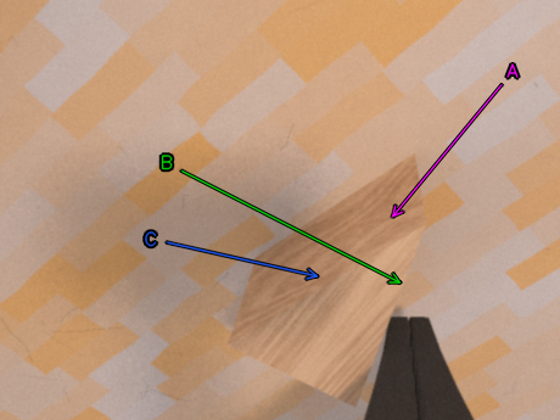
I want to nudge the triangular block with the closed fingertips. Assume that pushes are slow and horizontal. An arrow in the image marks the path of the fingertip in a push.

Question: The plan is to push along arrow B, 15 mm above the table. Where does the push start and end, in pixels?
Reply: From [181, 170] to [399, 282]

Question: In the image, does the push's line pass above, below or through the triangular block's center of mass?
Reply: Above it

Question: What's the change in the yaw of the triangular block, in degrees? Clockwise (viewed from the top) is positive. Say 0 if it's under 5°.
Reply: 42
